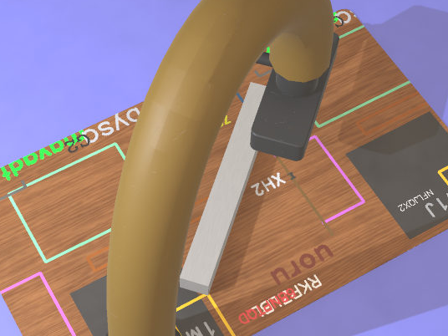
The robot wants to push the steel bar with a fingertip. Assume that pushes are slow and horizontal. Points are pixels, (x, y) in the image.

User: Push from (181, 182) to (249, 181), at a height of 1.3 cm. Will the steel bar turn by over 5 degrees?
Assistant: No.
